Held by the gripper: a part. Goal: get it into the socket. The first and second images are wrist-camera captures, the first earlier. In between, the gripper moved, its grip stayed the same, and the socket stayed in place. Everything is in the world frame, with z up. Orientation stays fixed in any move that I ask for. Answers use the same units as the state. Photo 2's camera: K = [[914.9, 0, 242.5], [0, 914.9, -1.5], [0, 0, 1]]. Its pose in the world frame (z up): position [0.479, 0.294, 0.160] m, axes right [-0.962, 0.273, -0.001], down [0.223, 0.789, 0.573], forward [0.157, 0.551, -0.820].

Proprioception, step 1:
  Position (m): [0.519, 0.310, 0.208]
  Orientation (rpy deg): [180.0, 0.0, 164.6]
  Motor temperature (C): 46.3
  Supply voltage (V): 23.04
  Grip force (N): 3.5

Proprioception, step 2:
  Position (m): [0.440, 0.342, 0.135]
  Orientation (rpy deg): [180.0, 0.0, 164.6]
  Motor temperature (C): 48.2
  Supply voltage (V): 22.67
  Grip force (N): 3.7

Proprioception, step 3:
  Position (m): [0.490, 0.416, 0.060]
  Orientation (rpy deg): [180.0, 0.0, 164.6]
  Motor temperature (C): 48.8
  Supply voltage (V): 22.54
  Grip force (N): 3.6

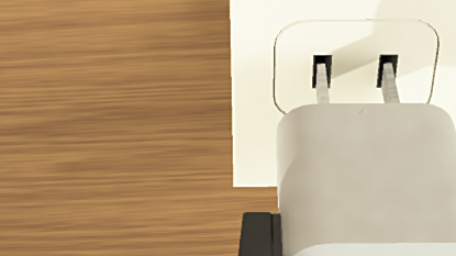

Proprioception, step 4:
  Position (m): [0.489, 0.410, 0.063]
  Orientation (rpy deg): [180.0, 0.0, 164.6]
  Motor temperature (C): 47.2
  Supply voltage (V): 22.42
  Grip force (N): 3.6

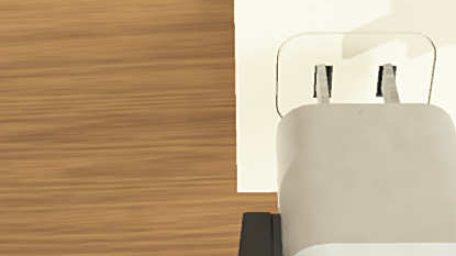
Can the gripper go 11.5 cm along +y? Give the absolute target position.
[0.489, 0.525, 0.063]
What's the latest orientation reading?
[180.0, 0.0, 164.6]
